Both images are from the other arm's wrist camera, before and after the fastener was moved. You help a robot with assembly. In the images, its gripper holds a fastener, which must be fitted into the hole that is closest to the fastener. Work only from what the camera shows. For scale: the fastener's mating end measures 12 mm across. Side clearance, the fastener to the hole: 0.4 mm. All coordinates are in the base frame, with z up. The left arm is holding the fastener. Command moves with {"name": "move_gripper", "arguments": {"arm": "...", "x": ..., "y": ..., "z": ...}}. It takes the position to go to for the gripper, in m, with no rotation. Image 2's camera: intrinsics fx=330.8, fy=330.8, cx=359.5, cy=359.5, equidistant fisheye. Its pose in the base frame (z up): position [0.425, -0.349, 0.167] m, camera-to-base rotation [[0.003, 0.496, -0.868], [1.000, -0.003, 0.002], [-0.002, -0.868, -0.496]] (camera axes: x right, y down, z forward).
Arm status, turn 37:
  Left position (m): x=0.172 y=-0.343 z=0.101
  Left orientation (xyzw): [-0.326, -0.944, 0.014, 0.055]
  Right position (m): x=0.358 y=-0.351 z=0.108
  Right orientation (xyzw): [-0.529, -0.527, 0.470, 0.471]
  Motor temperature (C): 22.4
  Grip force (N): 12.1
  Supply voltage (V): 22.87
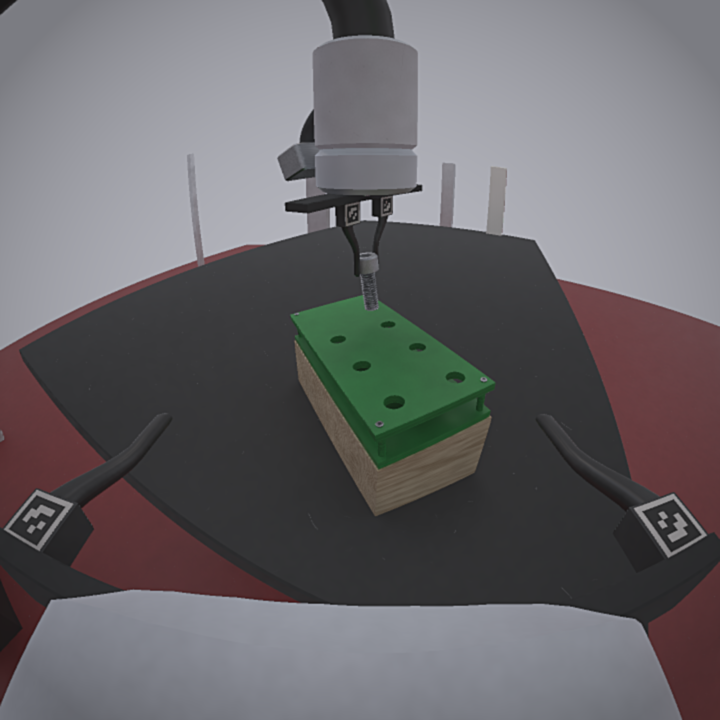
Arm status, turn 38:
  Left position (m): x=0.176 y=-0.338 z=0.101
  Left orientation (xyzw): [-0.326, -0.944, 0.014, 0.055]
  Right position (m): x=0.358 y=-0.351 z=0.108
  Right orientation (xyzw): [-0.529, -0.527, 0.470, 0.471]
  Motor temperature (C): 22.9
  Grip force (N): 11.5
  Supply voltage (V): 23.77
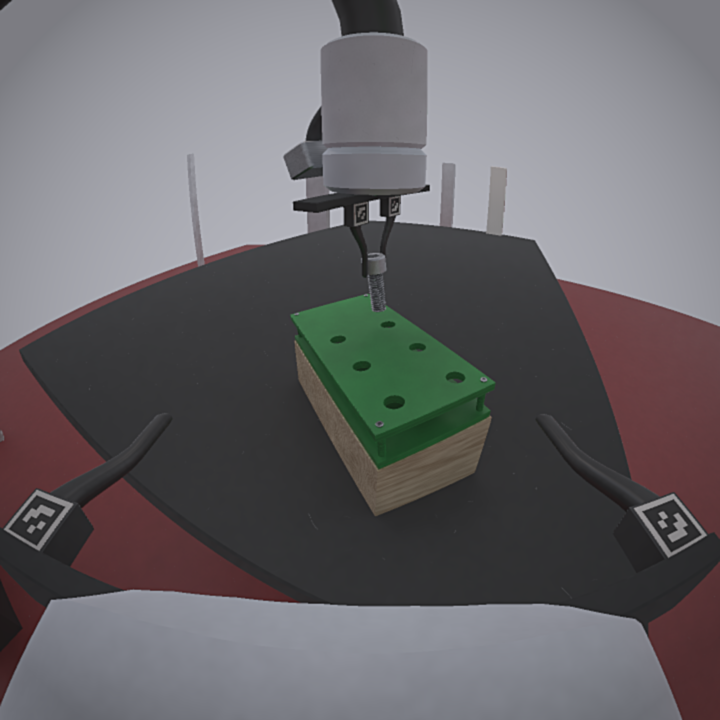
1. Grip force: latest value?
11.5 N

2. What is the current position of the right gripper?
x=0.358 y=-0.351 z=0.108

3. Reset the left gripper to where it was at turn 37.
{"name": "move_gripper", "arguments": {"arm": "left", "x": 0.172, "y": -0.343, "z": 0.101}}
